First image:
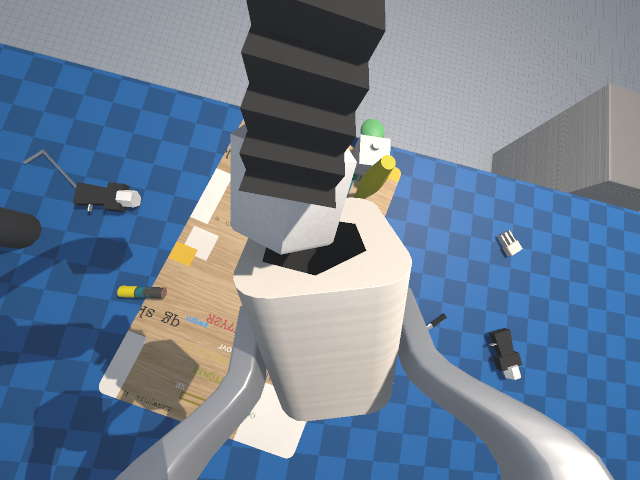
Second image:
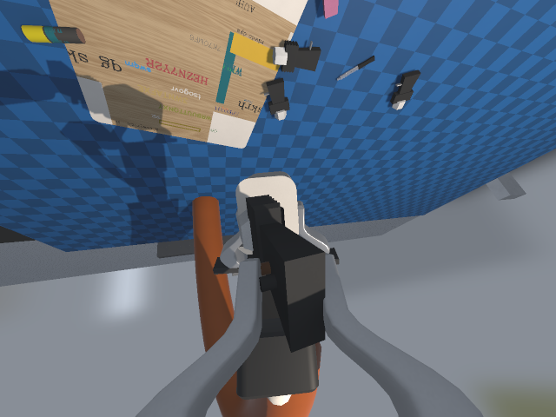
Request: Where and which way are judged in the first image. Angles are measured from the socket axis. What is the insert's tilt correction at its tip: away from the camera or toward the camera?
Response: The tip needs 4.9° toward the camera.
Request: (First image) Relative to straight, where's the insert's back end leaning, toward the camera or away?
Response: It's leaning toward the camera.
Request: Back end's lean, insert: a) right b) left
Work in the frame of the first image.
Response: a
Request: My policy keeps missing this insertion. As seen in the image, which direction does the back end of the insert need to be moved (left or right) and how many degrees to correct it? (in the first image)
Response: Left, 16.8 degrees
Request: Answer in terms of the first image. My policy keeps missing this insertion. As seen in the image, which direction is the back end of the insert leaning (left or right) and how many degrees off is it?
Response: Right, 16.8 degrees
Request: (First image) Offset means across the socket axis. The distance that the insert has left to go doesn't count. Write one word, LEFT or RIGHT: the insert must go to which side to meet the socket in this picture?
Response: RIGHT
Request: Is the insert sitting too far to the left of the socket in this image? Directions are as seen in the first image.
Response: Yes
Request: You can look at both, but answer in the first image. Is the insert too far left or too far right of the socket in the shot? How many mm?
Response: Left, 5.6 mm
